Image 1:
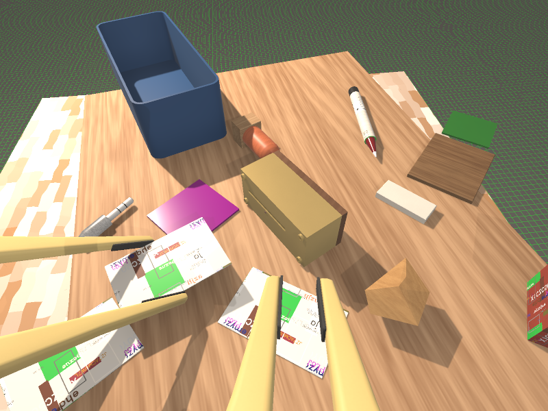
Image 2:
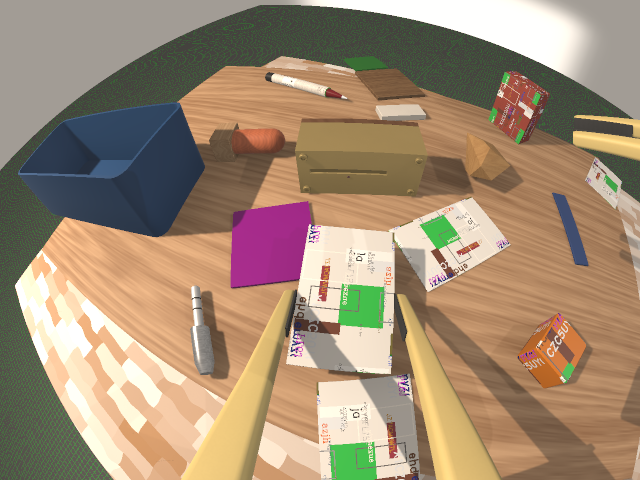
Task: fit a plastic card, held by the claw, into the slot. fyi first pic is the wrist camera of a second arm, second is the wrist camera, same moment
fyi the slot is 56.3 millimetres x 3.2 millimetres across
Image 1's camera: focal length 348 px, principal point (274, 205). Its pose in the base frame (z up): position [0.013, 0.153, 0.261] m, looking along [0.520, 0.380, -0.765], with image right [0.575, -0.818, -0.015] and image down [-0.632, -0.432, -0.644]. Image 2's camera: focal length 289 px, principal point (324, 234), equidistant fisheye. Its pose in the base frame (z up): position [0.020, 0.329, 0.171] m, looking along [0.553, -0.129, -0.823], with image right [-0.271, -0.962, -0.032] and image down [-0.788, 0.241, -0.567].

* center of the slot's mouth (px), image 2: (348, 171)
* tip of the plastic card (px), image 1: (216, 239)
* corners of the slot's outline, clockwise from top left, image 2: (310, 169), (386, 171), (386, 174), (310, 172)
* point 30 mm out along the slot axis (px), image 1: (236, 224)
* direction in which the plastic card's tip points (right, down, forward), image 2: [0.12, -0.85, 0.52]
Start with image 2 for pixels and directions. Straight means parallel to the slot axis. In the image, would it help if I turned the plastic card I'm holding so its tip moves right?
No
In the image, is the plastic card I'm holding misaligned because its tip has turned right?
Yes
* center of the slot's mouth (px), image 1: (265, 208)
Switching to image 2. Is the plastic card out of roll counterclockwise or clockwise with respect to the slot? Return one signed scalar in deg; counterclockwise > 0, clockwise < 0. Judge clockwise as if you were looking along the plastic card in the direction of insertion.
-1
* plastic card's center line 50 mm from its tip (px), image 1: (159, 269)
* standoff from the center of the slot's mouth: 50.9 mm
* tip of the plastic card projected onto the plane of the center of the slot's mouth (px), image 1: (266, 210)
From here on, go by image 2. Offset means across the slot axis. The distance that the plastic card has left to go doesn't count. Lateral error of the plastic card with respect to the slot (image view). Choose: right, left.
Right
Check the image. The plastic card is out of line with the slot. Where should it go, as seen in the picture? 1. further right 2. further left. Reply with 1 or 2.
2
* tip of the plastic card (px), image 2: (351, 228)
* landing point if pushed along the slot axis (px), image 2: (351, 172)
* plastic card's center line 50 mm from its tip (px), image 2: (345, 305)
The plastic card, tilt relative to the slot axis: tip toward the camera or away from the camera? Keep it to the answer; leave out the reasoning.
toward
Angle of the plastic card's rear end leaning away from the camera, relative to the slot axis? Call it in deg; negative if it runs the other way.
3
